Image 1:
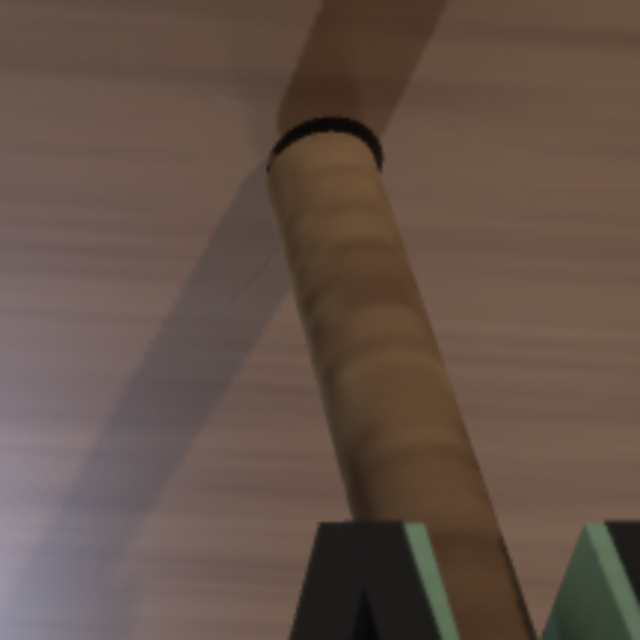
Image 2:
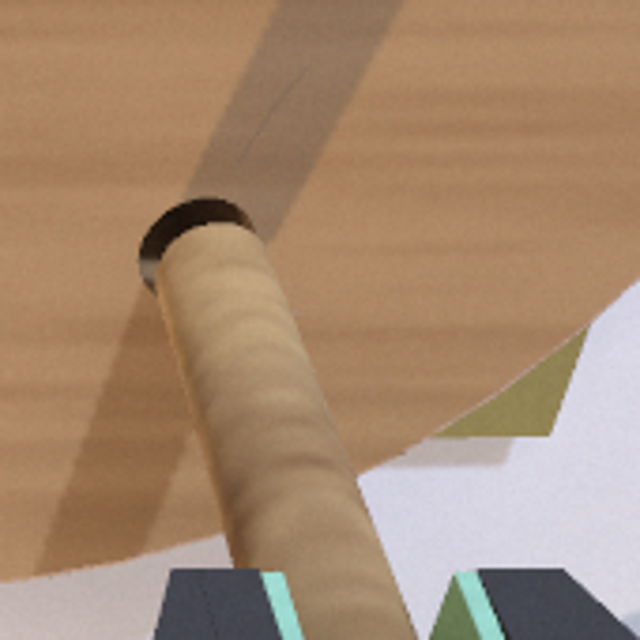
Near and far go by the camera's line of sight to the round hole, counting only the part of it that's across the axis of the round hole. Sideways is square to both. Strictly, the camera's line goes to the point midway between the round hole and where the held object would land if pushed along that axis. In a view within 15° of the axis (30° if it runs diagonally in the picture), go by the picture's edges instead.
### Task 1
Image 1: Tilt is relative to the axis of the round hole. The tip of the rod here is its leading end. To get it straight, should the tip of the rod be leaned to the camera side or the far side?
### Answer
Lean it 2° to the far side.

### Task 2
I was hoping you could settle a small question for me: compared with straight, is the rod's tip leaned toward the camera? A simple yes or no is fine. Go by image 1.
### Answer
Yes

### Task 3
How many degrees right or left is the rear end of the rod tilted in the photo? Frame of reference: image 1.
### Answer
5° right.

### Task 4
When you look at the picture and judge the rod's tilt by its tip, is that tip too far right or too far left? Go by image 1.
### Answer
The tip is too far left.
